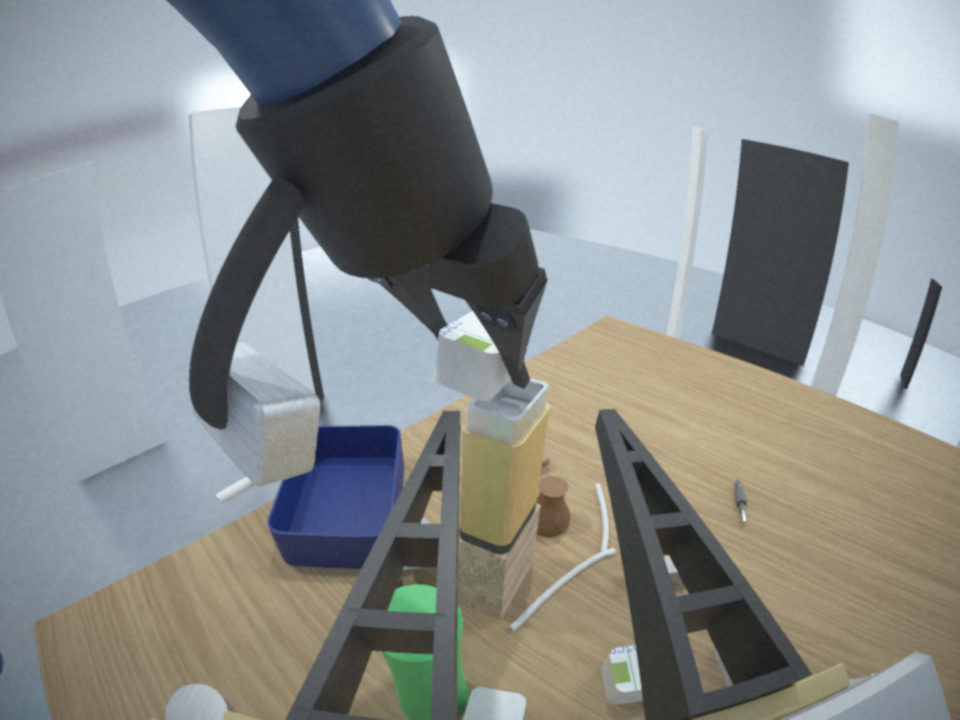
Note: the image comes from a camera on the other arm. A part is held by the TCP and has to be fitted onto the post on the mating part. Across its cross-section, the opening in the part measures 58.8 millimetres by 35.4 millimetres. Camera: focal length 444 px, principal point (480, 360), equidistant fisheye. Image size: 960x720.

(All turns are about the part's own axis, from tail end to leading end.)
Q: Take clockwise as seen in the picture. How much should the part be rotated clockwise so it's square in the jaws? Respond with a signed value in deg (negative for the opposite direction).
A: 8.7

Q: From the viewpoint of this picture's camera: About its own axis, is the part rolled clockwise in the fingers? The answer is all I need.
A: No

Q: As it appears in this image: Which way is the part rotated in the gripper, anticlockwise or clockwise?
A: Anticlockwise
